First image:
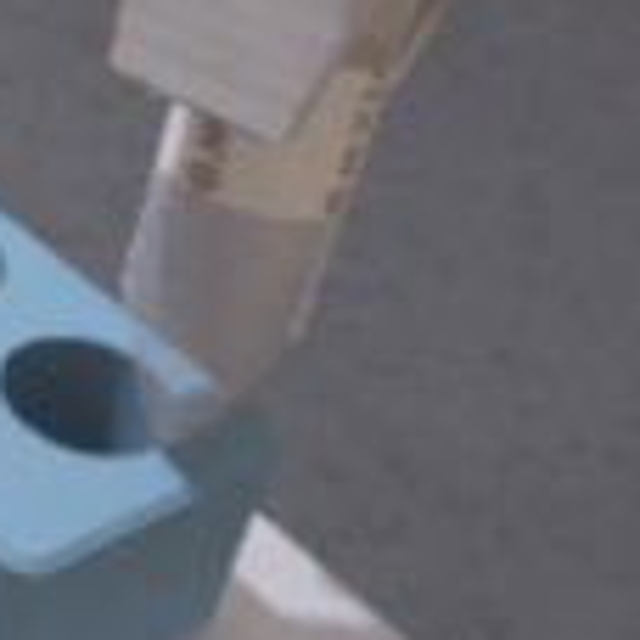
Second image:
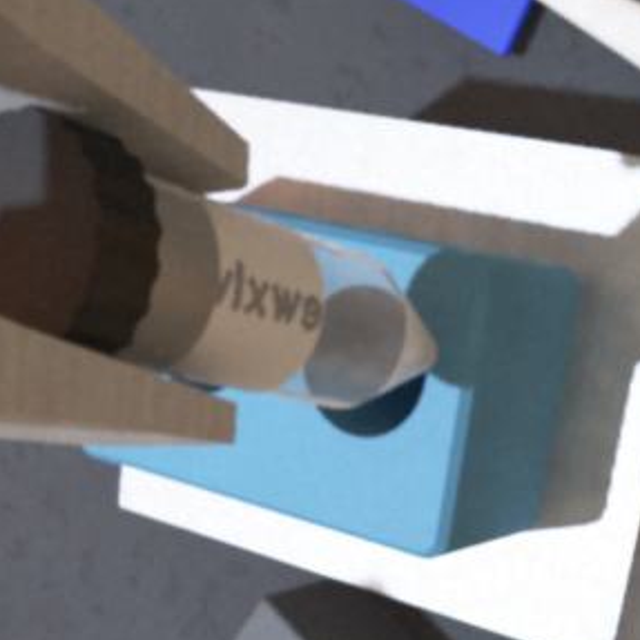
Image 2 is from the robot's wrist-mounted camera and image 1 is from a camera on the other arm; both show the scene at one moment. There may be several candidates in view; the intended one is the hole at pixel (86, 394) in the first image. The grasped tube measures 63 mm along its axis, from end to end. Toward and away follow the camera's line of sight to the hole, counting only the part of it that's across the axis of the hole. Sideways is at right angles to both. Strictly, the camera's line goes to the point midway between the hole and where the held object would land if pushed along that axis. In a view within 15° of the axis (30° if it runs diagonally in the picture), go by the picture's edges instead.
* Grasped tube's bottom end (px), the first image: [169, 432]
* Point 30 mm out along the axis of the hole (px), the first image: [150, 176]
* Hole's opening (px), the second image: [363, 362]
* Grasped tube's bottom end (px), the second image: [422, 353]
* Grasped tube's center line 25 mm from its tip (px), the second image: [295, 317]
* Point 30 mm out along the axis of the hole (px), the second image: [216, 365]
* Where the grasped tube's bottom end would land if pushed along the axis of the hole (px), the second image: [426, 353]
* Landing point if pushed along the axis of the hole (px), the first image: [167, 438]
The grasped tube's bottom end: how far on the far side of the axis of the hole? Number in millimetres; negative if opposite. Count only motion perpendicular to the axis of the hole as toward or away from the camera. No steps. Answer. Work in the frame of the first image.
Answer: -2.6
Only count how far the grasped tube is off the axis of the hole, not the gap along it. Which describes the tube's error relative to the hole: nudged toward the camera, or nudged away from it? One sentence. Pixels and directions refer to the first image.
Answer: It's nudged toward the camera.
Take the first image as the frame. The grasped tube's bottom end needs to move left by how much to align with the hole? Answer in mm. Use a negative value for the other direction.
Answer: 9.5
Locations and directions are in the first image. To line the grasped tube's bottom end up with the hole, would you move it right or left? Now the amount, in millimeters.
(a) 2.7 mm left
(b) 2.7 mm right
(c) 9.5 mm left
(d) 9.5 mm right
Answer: c
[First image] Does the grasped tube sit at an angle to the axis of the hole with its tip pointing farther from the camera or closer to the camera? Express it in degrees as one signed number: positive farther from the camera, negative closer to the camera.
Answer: -10
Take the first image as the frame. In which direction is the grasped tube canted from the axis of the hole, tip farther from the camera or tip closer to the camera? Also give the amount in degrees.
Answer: 10° closer
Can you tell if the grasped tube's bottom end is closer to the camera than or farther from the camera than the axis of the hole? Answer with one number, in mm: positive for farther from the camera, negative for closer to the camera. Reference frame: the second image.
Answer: -9.8
